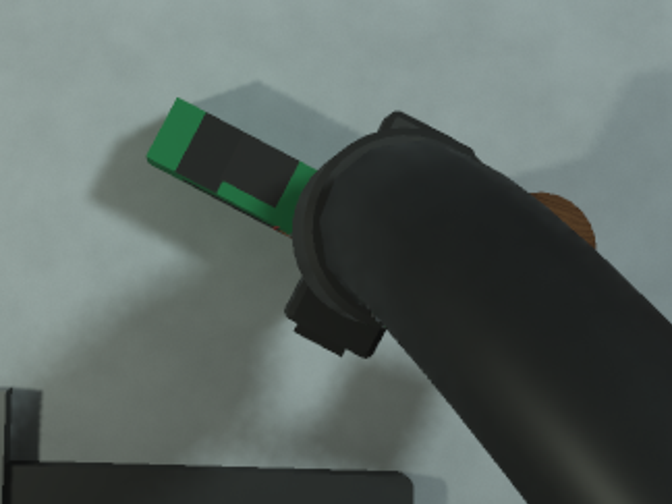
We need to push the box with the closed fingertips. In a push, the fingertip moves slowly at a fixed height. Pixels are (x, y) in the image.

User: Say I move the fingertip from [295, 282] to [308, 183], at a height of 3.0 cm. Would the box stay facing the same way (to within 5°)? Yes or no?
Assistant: No

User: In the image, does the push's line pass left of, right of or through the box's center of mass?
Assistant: Right of it

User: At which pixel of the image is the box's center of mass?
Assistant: [241, 172]
